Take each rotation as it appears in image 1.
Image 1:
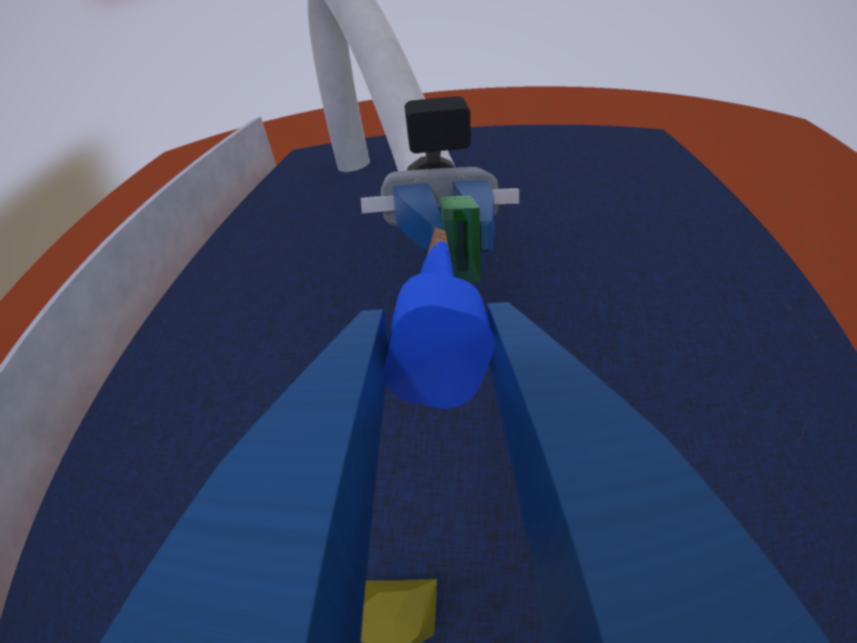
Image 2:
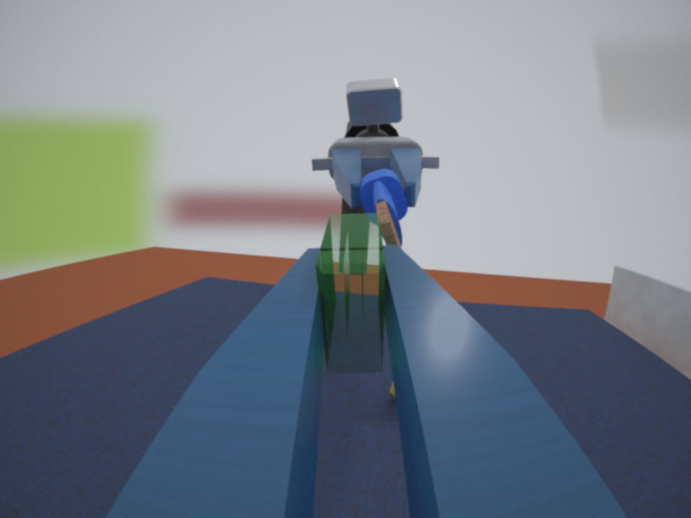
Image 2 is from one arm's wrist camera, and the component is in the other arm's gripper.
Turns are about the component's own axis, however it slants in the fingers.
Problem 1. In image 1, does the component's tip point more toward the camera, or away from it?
away
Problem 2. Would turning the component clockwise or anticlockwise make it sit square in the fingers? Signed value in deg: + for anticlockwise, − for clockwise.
19
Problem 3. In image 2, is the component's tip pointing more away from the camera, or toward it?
toward
